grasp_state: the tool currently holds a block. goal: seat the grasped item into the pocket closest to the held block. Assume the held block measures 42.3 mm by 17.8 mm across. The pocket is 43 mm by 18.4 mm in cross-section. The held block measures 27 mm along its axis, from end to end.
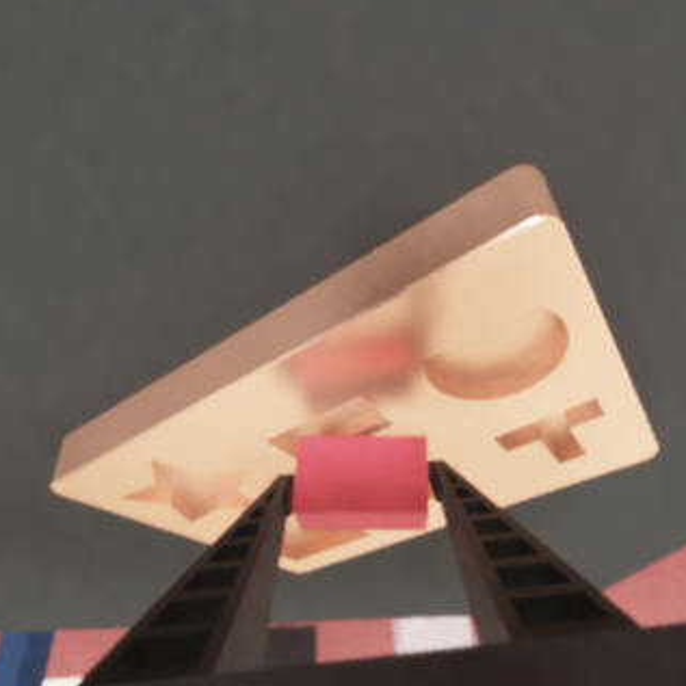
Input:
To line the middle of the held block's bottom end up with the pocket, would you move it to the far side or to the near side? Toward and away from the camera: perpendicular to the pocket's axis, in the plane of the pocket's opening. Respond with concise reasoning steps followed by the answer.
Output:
Leading end at [364, 446], pocket at [325, 434]
Gap along the axis ≈ 11.7 mm
Pushed straight in, it lands at [362, 418]
Its miss has a component of 13.9 px to the near side
Scale that way ≈ 1.53 px/mm
Offset = 13.9 / 1.53 = 9.1 mm
Answer: far side
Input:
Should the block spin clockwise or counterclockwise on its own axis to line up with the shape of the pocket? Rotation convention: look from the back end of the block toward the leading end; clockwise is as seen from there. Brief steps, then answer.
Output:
Across its leading end, its midline runs from [305, 446] to [424, 447]
Matched to the pocket, that would run from [318, 459] to [416, 432]
So it's rolled about 32° clockwise
Answer: counterclockwise
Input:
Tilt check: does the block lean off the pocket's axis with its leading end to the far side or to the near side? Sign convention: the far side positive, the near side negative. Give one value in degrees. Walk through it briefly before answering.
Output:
If it were straight, the block would be seen about 59° from end-on
It's seen about 64° from end-on
Its back end leans 64 - 59 = 5° to the far side, so its leading end points to the near side
Answer: -5
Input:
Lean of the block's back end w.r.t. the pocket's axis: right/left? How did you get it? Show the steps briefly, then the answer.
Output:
Leading end at [364, 446]
20 mm back along its center line: [362, 501]
If it were straight, that would be at [369, 499]
The difference has a component of 6.3 px left
At about 3.07 px/mm, that's 6.3 / 3.07 = 2.1 mm
Its back end leans asin(2.1 / 20) = 6° that way, so its leading end points right
Answer: left
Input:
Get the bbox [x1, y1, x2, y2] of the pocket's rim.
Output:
[264, 400, 387, 463]
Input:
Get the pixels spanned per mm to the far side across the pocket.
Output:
1.5
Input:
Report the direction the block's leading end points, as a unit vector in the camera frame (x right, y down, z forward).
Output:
[0.01, -0.89, 0.46]
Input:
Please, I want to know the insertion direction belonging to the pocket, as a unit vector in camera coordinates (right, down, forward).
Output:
[-0.10, -0.84, 0.53]
